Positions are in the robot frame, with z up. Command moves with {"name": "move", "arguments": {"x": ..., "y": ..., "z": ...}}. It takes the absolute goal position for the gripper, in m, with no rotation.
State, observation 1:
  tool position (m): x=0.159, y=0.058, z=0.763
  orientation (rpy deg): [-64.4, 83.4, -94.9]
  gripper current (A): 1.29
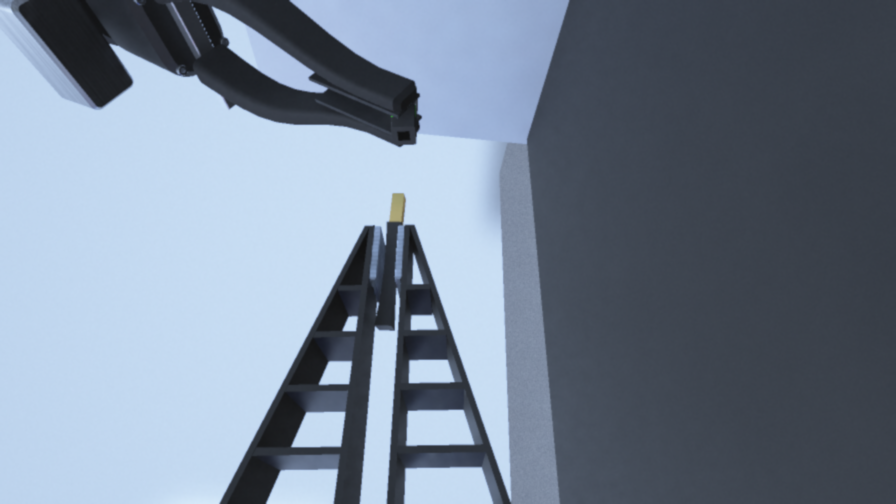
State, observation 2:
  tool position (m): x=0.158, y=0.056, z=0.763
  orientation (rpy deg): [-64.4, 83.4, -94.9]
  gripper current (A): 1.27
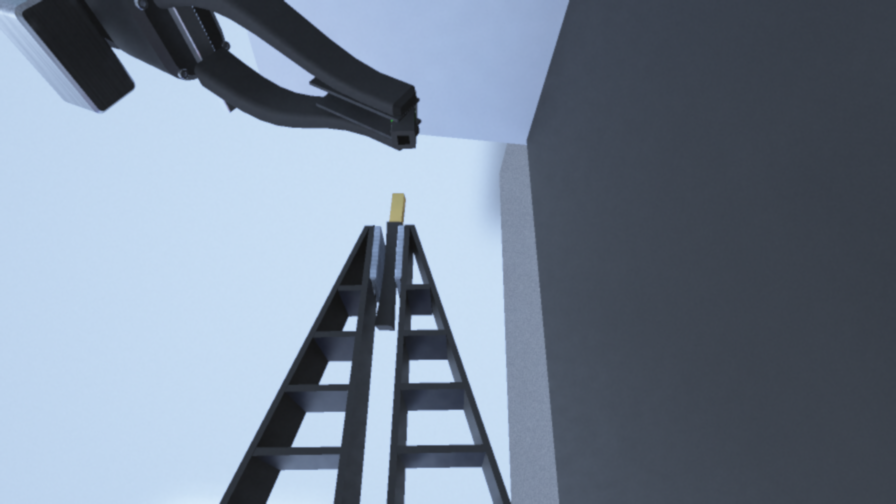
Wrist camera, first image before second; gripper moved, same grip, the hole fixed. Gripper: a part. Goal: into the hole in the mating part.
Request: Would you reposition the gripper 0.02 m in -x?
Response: {"name": "move", "arguments": {"x": 0.138, "y": 0.056, "z": 0.763}}
